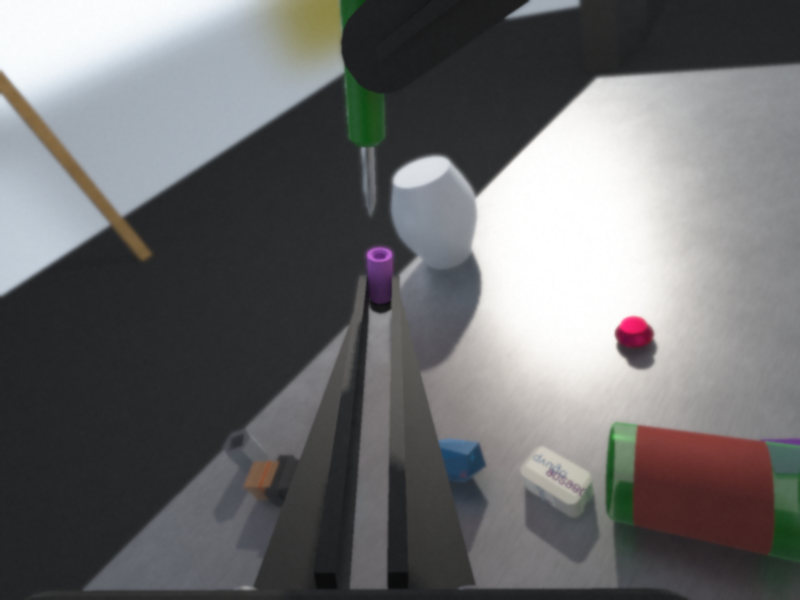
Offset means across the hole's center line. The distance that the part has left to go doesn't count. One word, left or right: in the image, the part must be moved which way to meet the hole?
right

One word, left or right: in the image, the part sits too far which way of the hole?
left
